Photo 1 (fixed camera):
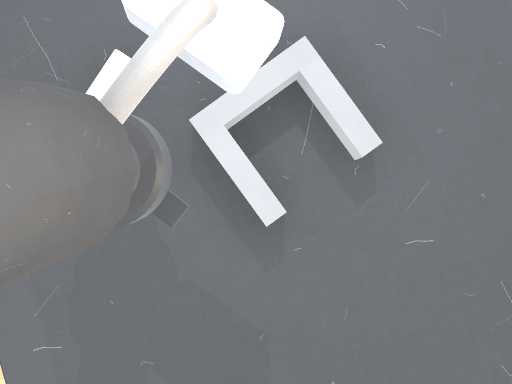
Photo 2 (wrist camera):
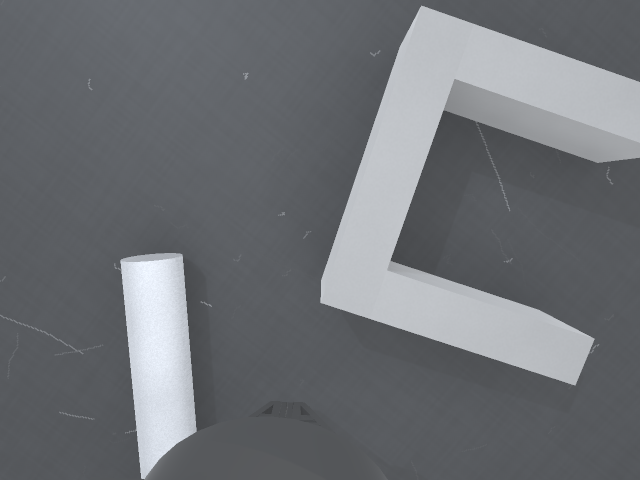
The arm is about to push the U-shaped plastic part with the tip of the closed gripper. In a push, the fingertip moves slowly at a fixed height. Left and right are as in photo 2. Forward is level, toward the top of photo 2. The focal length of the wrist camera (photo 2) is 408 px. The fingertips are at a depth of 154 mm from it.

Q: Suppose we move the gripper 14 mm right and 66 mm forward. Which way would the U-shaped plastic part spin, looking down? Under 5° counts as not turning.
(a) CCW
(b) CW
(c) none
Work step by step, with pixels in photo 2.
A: The push goes from [287, 407] to [324, 234].
In photo 2, it goes mostly up.
The center of mass is at [456, 195]. Projected to the push's height, it's at [450, 195].
The push's line passes left of the center of mass.
Pushing up, left of the center of mass, turns it clockwise.
Answer: b

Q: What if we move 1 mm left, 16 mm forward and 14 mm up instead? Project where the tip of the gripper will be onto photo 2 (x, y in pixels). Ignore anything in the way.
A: [281, 384]

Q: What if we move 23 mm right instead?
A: [349, 407]
